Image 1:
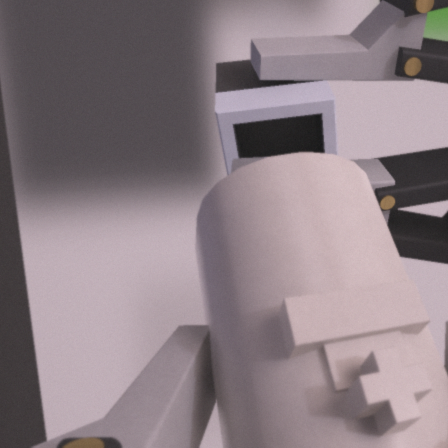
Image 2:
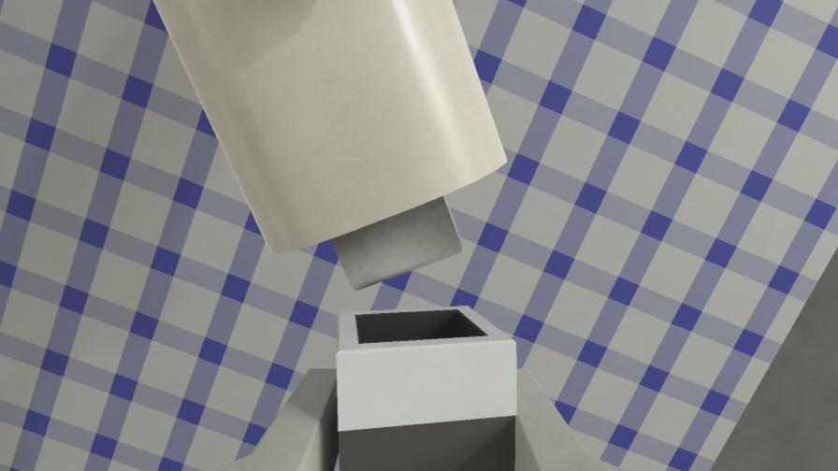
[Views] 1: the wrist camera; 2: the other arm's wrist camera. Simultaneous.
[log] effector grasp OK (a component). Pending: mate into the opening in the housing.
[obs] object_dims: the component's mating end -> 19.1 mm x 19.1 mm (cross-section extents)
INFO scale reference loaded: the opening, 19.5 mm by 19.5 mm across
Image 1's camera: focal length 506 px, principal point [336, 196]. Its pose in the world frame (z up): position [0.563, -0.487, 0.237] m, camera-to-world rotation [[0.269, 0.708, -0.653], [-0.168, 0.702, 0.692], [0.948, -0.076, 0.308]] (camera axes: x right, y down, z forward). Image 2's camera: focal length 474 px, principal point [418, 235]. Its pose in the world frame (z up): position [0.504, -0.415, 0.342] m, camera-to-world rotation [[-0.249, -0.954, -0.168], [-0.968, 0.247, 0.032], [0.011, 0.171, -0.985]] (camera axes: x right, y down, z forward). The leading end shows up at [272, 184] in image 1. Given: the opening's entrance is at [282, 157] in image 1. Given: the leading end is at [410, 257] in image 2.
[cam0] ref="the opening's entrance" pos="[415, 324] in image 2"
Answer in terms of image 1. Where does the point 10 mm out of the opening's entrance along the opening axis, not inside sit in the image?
[287, 179]
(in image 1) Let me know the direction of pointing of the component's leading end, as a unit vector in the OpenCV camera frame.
[-0.27, -0.78, 0.56]
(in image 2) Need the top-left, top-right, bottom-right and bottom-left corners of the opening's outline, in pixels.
[357, 314], [456, 309], [485, 335], [361, 343]
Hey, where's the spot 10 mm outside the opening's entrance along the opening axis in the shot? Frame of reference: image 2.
[414, 267]
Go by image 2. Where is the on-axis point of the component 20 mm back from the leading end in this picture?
[368, 152]
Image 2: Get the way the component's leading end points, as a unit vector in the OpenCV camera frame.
[0.36, 0.91, 0.19]
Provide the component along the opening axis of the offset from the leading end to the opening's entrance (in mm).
11.3
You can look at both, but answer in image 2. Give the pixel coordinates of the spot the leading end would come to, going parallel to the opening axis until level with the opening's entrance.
[411, 319]
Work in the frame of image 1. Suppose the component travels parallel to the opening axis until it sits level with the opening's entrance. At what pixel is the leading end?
[267, 160]
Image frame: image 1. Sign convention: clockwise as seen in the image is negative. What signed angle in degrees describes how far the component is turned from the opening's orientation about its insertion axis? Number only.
-12
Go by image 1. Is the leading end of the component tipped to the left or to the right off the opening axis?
left
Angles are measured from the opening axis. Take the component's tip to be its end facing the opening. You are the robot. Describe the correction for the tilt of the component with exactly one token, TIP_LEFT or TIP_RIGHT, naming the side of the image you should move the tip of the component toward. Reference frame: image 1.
TIP_RIGHT
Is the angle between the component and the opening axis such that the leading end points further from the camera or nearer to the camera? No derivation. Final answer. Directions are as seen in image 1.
nearer
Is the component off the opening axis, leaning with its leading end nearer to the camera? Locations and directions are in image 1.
yes
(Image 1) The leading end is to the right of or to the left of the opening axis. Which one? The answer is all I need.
left
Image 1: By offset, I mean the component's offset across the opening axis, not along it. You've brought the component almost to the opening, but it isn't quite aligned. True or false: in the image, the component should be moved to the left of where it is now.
False
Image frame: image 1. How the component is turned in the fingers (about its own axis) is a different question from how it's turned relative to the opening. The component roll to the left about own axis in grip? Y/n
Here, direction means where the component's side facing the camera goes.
no
